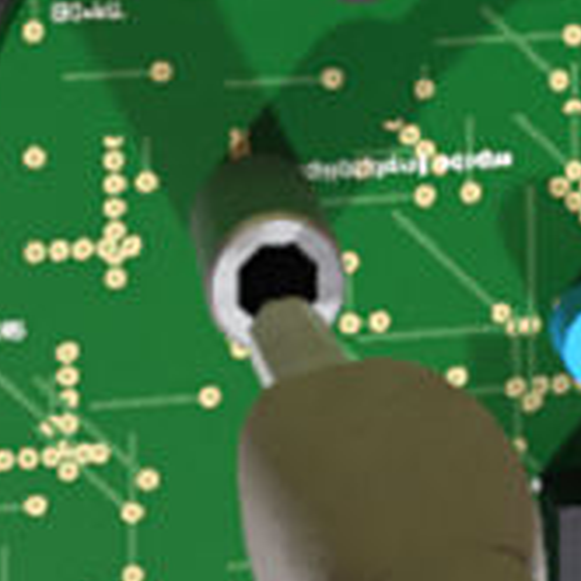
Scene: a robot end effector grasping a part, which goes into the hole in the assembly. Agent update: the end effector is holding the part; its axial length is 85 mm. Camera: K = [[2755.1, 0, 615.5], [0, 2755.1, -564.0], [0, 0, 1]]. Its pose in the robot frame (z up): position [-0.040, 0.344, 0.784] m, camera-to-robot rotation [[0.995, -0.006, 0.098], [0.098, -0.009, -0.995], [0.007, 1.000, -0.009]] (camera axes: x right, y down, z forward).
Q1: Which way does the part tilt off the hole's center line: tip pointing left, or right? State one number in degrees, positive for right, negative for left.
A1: -4
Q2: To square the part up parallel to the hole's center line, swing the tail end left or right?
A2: left
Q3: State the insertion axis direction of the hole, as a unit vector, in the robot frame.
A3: [-0.12, -0.99, 0.00]
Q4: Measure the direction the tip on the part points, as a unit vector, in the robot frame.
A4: [-0.22, -0.97, -0.06]
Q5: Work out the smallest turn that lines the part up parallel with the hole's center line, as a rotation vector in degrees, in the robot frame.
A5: [-3, 0, 6]
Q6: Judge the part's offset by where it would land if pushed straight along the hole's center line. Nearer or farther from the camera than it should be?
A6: farther
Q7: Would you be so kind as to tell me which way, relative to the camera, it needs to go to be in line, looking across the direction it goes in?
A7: Toward the camera
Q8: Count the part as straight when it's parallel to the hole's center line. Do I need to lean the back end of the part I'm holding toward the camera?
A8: Yes.
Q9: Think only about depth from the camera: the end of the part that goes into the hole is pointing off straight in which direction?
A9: Toward the camera
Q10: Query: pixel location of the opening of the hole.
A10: (277, 284)
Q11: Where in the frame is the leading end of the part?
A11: (285, 334)
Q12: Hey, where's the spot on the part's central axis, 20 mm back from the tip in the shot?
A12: (363, 476)
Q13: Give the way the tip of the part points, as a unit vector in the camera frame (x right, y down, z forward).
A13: [-0.31, -0.05, 0.95]
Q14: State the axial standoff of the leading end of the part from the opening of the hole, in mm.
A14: 4 mm
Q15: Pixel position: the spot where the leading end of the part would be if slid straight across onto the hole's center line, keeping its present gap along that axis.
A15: (284, 305)
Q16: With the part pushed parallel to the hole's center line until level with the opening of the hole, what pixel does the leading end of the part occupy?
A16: (278, 313)
